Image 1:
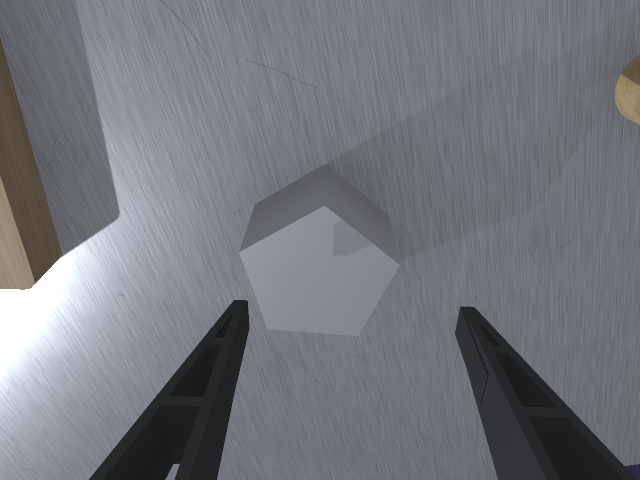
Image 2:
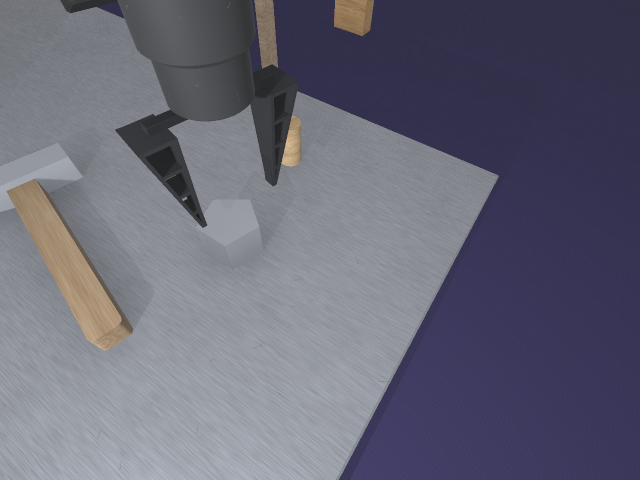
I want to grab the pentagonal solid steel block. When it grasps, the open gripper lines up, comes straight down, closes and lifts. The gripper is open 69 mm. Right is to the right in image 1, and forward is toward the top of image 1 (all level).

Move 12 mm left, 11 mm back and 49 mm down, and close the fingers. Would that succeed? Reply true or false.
true
